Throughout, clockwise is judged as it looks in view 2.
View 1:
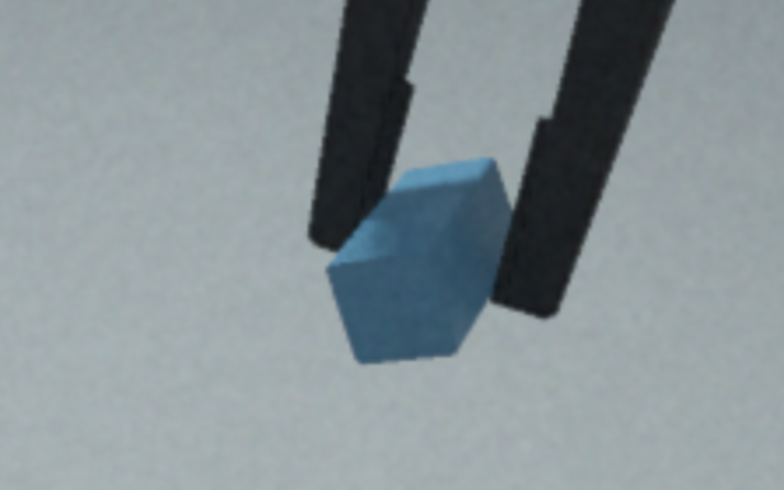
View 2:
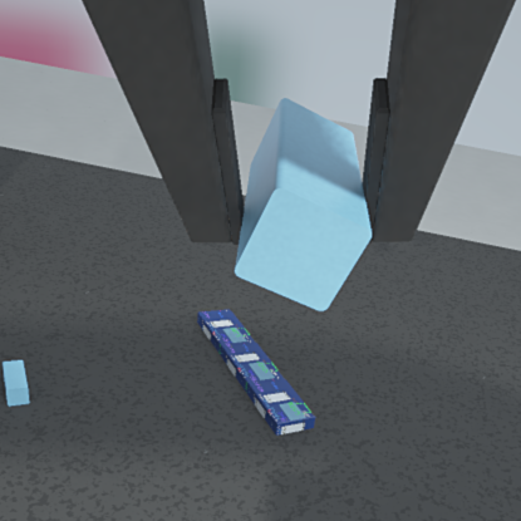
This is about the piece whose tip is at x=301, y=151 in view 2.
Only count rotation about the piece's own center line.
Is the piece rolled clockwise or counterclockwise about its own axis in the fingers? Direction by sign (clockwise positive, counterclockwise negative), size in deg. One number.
27
